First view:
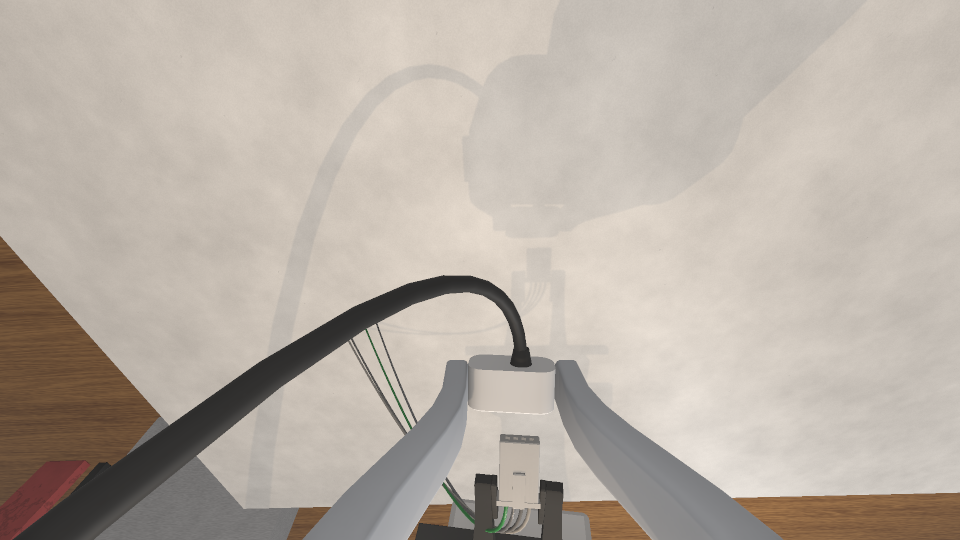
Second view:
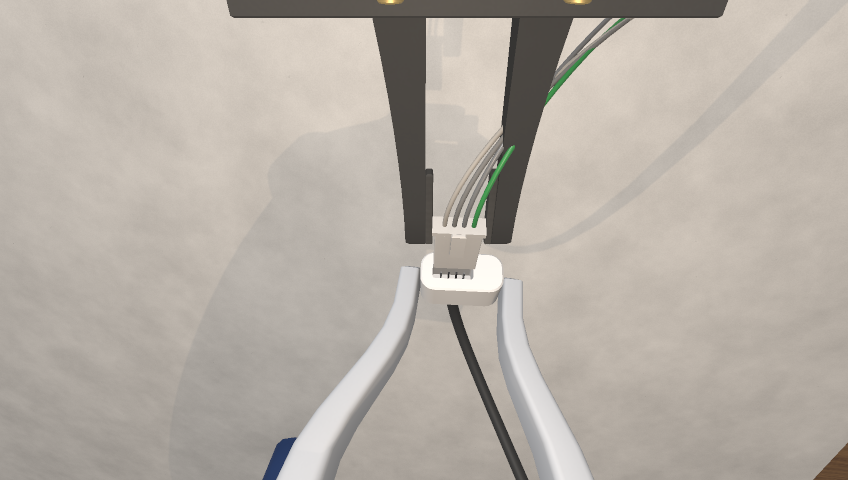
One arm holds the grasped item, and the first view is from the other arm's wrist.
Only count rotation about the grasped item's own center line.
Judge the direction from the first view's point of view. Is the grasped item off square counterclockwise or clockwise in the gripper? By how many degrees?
Counterclockwise, 3°

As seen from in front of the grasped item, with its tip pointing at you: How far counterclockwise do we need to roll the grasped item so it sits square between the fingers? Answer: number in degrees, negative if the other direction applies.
-3
